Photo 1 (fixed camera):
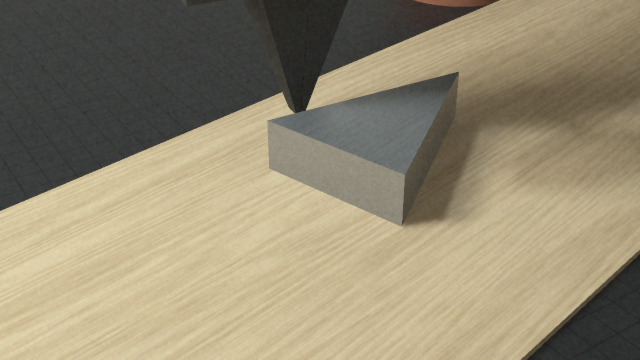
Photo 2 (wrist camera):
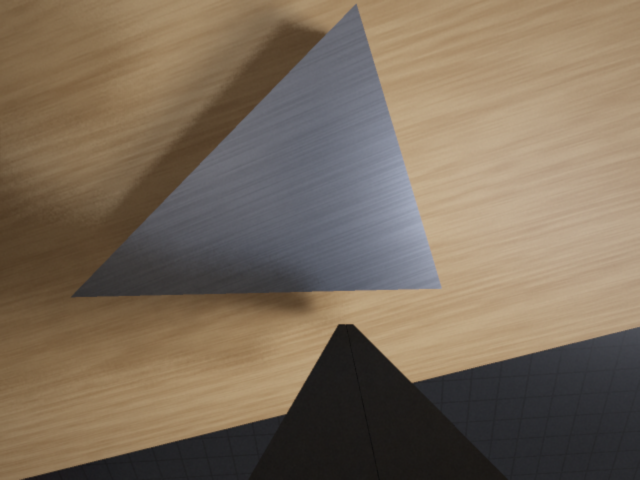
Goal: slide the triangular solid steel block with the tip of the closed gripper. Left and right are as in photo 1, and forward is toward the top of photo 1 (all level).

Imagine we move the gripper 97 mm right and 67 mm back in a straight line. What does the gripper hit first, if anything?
The triangular solid steel block
